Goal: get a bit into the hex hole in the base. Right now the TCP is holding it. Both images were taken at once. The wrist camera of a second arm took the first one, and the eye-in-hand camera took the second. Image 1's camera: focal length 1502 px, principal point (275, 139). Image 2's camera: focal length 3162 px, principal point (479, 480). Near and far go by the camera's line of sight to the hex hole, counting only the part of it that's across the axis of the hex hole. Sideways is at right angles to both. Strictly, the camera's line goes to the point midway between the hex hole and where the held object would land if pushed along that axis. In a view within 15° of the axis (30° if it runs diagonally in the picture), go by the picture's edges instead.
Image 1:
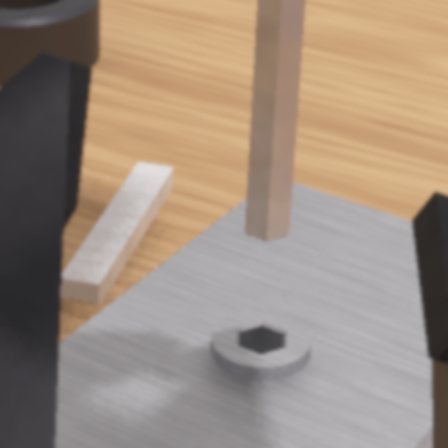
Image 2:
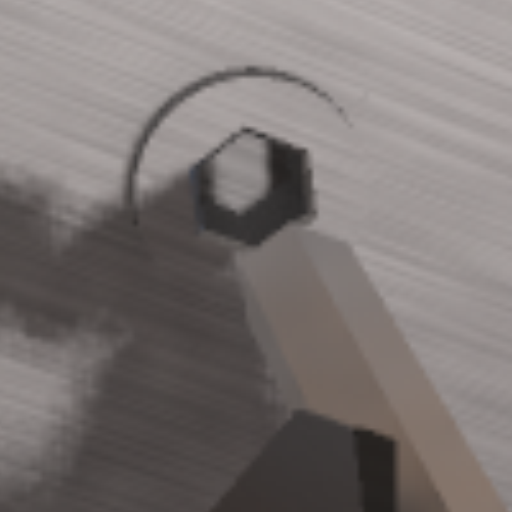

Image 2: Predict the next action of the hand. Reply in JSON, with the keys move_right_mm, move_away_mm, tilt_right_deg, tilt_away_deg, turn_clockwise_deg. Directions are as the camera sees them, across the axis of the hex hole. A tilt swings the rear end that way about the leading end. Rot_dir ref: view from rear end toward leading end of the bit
{"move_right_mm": 0.0, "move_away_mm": 0.0, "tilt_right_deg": 0, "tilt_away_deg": 0, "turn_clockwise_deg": 0}
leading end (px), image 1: (266, 230)
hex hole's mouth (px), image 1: (261, 337)
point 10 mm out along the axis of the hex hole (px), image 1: (264, 277)
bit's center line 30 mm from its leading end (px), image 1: (279, 26)
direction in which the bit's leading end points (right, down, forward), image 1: [-0.06, 0.88, 0.46]
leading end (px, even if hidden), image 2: (296, 280)
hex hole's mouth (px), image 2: (253, 193)
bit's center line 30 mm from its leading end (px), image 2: (398, 475)
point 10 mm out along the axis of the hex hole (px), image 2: (277, 241)
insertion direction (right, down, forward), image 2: [-0.20, -0.35, 0.91]
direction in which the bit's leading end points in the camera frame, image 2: [-0.21, -0.35, 0.91]
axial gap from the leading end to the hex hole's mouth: 17.6 mm
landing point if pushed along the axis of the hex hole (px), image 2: (253, 193)
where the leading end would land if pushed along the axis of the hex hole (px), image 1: (261, 337)
